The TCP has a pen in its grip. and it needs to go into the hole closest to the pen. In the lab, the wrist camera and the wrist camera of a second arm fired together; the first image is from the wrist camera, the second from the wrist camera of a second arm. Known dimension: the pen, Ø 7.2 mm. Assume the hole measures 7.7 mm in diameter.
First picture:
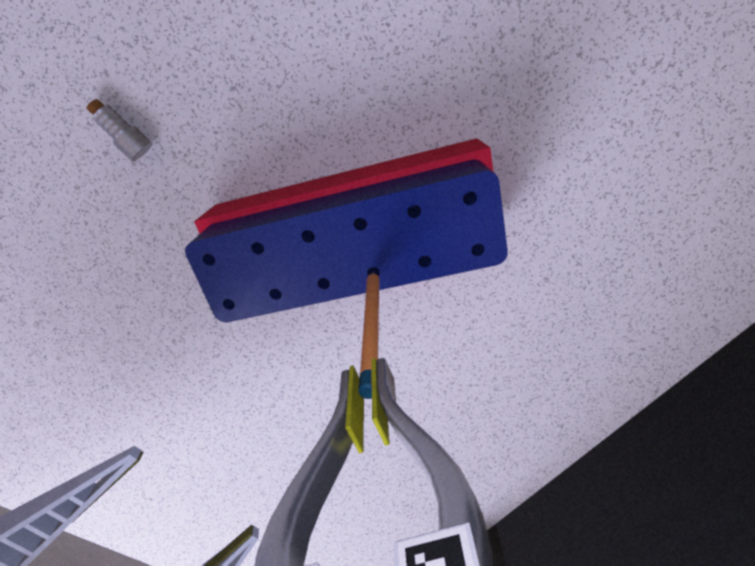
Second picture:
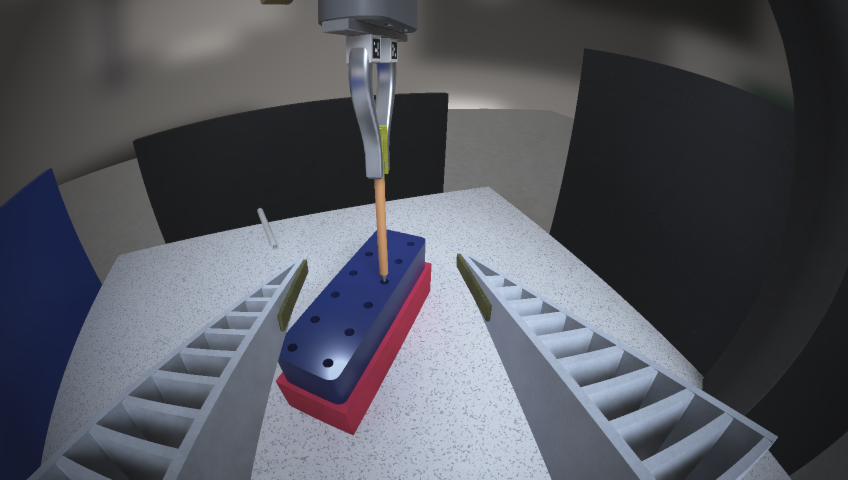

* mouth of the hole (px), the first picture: (373, 272)
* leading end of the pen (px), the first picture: (373, 272)
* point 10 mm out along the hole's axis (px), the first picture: (373, 280)
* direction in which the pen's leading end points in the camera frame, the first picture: [0.03, -0.44, 0.90]
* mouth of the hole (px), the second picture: (384, 281)
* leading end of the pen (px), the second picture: (384, 281)
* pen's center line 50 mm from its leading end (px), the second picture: (381, 231)
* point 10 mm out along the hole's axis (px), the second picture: (383, 272)
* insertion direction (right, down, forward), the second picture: [-0.03, 0.83, 0.55]
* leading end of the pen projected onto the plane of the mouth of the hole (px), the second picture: (384, 281)
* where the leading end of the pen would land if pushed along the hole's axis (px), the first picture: (373, 272)
